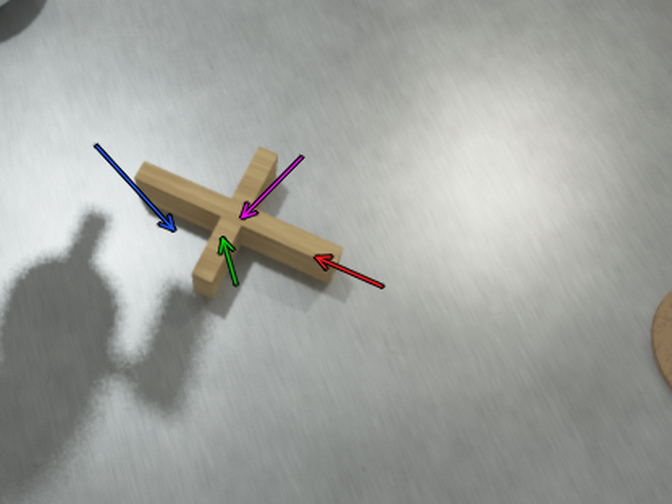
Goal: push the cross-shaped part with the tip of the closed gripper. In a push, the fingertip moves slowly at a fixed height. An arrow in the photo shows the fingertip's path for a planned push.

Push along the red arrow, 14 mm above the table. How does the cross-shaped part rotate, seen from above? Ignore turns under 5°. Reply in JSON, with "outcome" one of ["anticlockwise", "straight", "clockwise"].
{"outcome": "straight"}
